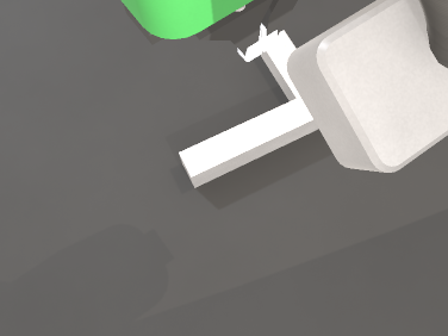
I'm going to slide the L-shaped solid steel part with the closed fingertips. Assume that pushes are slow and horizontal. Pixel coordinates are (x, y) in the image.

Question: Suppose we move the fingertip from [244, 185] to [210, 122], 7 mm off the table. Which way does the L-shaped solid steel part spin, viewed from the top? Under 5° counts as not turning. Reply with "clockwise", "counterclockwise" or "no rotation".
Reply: clockwise
